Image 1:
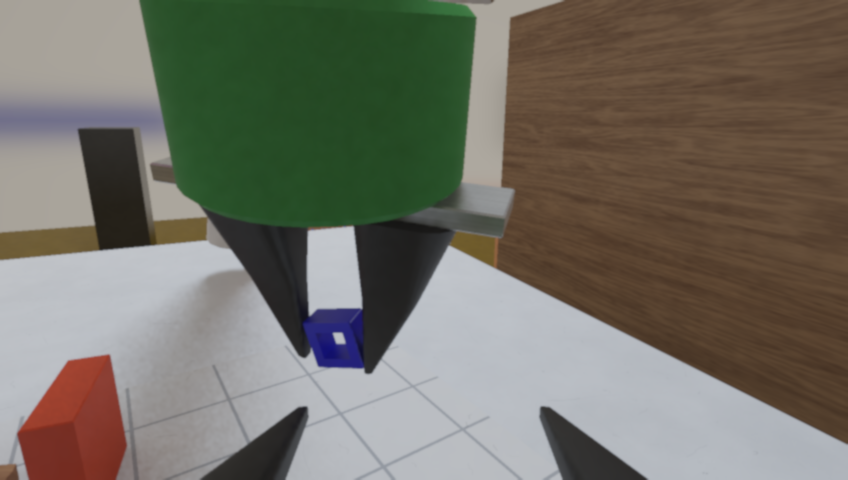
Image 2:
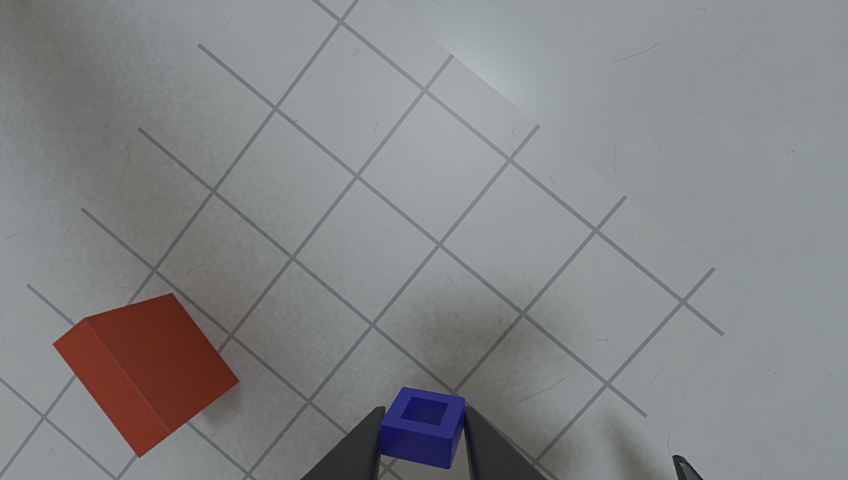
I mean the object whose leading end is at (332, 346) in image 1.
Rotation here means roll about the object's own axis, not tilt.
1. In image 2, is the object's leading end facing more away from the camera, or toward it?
Away

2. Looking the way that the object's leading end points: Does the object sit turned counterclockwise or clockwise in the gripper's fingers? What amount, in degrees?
Clockwise, 15.7°

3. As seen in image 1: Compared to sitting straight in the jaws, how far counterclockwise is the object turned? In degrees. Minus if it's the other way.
15.7

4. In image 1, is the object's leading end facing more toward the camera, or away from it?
Toward
